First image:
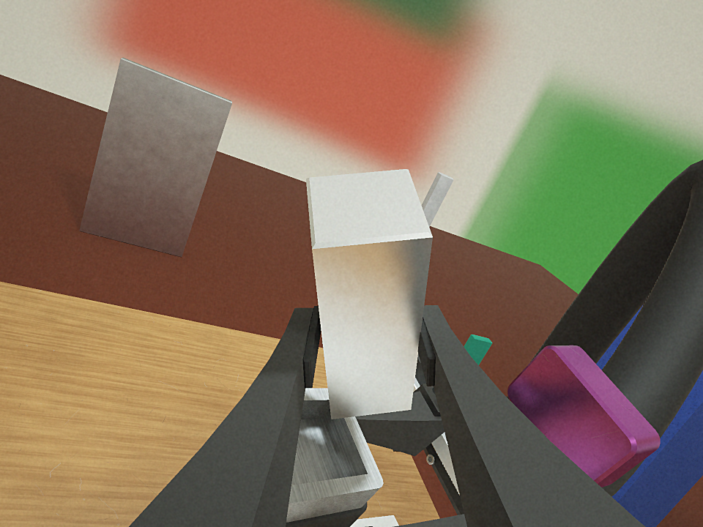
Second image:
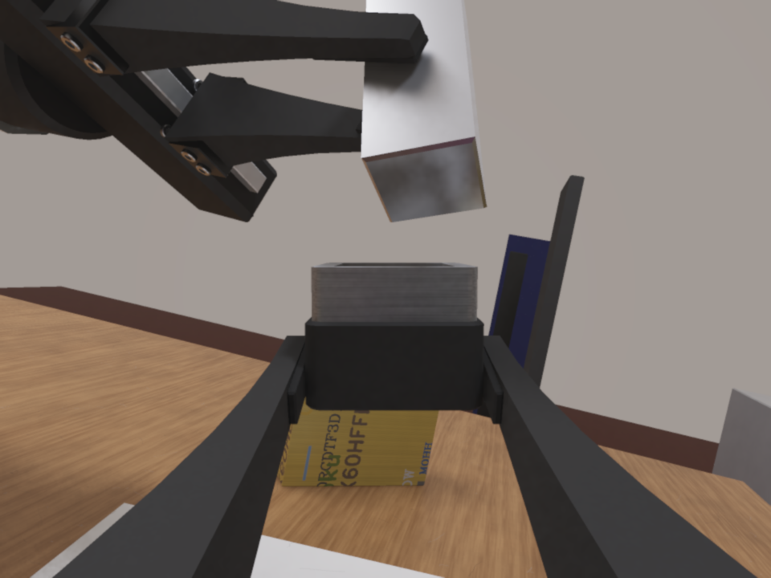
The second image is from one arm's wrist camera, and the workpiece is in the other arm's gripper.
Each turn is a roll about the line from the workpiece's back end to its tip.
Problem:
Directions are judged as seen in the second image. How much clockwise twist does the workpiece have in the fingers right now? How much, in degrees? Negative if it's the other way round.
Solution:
6
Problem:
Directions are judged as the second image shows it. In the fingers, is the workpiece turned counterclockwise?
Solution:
No
